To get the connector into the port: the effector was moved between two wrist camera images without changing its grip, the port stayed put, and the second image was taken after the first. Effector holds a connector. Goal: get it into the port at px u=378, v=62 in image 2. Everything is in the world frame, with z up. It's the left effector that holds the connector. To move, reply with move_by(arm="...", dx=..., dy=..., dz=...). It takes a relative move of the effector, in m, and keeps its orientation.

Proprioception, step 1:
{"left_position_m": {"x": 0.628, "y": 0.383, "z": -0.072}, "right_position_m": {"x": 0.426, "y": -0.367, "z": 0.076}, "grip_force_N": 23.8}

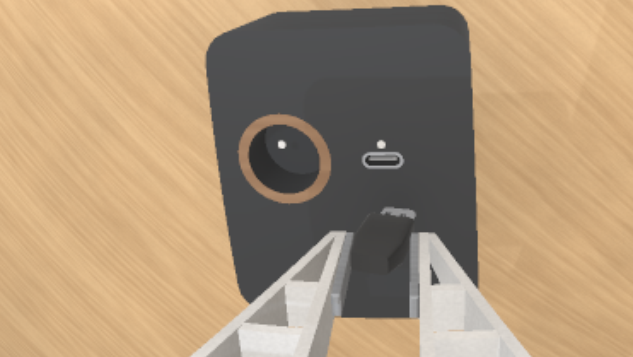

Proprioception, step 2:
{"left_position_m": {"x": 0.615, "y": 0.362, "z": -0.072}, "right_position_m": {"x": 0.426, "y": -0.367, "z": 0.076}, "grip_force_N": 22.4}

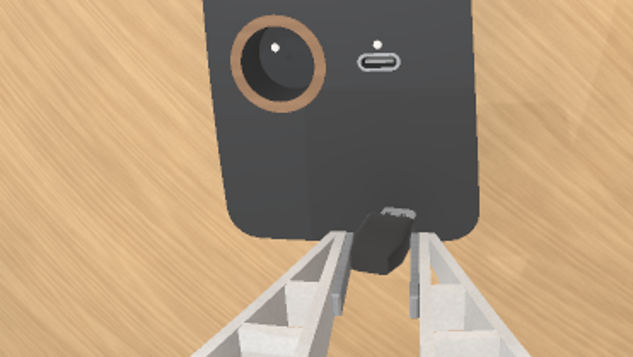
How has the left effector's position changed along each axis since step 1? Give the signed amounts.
{"x": -0.013, "y": -0.021, "z": 0.000}
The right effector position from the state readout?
{"x": 0.426, "y": -0.367, "z": 0.076}
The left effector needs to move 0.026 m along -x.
move_by(arm="left", dx=-0.026, dy=0.000, dz=0.000)
